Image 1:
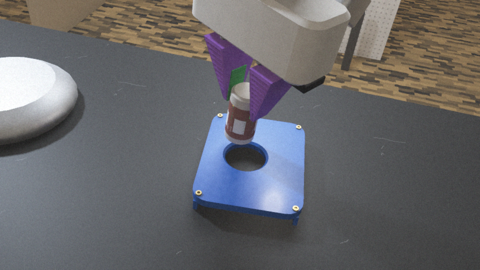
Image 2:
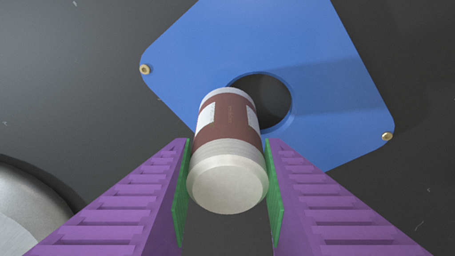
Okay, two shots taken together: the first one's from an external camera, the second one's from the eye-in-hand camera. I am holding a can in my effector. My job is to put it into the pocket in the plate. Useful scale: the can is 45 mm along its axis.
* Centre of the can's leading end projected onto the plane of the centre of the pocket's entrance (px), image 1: (237, 144)
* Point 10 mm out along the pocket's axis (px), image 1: (246, 145)
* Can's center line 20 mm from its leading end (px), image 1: (242, 116)
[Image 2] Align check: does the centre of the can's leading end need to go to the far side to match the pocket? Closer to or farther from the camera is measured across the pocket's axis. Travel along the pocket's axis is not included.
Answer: Yes
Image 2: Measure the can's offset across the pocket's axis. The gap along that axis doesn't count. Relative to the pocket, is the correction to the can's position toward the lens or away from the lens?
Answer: Away from the lens
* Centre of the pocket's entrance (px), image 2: (257, 108)
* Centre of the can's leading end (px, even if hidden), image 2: (227, 110)
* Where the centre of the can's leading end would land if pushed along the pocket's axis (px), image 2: (229, 100)
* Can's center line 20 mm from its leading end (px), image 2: (227, 138)
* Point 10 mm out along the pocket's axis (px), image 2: (257, 120)
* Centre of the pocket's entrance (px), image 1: (245, 155)
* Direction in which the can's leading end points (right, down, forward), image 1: [-0.14, 0.72, 0.68]
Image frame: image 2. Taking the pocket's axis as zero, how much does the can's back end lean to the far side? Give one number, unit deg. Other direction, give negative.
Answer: -0.3
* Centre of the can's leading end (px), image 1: (238, 135)
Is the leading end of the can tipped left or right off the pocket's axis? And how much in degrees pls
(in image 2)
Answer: 4.8 degrees left
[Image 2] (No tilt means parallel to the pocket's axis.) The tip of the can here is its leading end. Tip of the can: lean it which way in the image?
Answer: Right
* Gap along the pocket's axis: 9 mm
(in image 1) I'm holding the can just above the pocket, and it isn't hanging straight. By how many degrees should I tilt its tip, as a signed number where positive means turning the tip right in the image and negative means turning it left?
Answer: 3.7°
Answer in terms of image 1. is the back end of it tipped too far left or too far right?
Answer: right
